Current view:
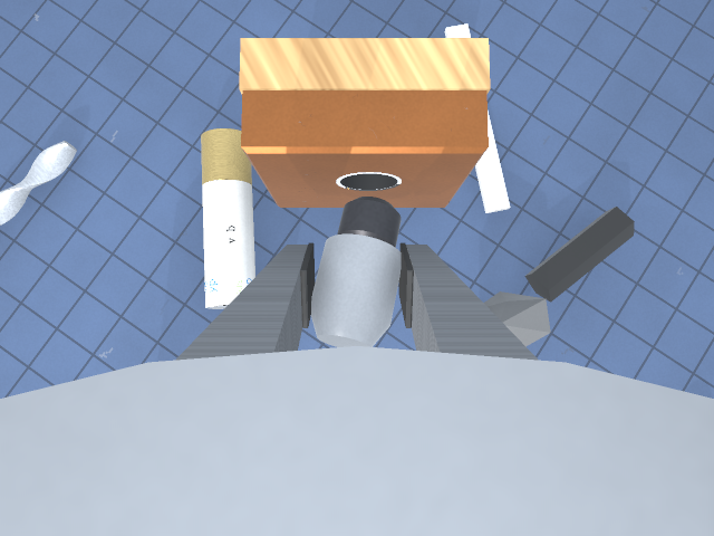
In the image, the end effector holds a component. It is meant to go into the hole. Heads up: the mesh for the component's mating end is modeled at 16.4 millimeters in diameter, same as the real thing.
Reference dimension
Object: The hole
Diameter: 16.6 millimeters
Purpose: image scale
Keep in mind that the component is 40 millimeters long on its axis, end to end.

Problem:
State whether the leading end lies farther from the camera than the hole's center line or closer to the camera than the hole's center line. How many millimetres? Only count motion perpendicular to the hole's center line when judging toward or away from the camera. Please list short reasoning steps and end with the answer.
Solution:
Leading end at (373, 206), hole at (368, 182)
Gap along the axis ≈ 8.0 mm
Pushed straight in, it lands at (373, 179)
Its miss has a component of 3.0 px closer to the camera
Scale that way ≈ 1.0 px/mm
Offset = 3.0 / 1.0 = 3.0 mm
Answer: 3.0 mm closer
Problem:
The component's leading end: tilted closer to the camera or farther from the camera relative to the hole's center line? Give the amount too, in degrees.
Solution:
14° farther
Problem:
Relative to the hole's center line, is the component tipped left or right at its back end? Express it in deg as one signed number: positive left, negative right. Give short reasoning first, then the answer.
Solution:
Leading end at (373, 206)
30 mm back along its center line: (351, 307)
If it were straight, that would be at (374, 313)
The difference has a component of 22.2 px left
At about 3.73 px/mm, that's 22.2 / 3.73 = 6.0 mm
Its back end leans asin(6.0 / 30) = 12° that way, so its leading end points right
Answer: 12
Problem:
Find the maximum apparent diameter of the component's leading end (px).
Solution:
41
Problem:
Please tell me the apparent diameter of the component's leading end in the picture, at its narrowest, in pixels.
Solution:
19
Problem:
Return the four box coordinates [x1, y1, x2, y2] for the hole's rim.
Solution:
[340, 173, 397, 189]
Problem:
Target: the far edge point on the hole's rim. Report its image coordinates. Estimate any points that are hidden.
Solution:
(369, 189)
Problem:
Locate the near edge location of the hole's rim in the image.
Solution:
(368, 173)
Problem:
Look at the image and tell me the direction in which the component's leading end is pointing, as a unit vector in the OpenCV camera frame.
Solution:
[0.20, -0.92, 0.34]
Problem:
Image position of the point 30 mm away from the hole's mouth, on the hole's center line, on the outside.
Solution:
(369, 285)
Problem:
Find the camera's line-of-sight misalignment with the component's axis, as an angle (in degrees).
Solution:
63
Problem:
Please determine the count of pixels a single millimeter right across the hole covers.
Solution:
3.5
